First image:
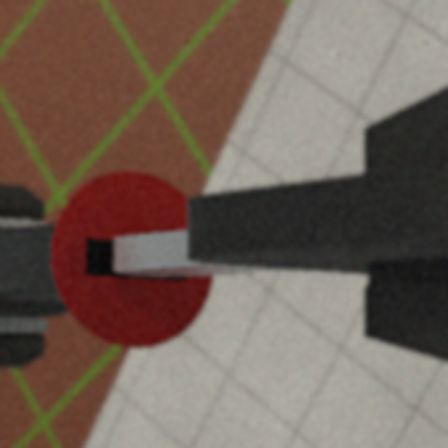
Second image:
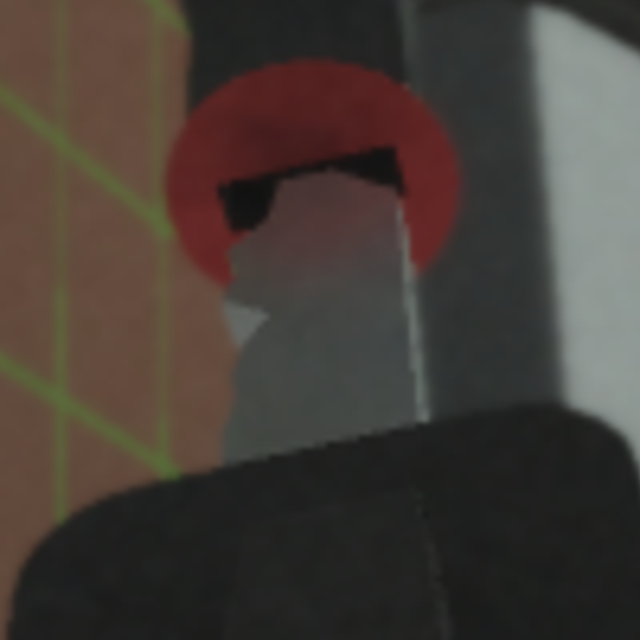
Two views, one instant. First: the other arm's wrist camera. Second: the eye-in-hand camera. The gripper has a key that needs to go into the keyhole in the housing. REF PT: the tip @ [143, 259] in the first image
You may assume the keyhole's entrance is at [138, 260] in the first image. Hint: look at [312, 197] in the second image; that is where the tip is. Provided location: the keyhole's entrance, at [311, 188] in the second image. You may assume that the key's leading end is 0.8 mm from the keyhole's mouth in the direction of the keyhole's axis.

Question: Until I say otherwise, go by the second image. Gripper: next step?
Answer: It's lined up and straight, so push it straight in.
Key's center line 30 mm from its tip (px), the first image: [405, 239]
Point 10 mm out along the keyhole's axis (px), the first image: [212, 254]
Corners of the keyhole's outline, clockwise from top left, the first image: [85, 237], [186, 245], [186, 281], [85, 275]
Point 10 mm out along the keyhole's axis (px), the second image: [318, 309]
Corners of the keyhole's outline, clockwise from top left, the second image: [214, 183], [394, 143], [408, 193], [230, 234]
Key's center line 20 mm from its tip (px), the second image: [326, 459]
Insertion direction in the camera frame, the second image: [0.00, -0.37, 0.93]
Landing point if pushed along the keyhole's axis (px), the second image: [311, 188]
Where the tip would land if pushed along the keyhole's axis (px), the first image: [138, 260]
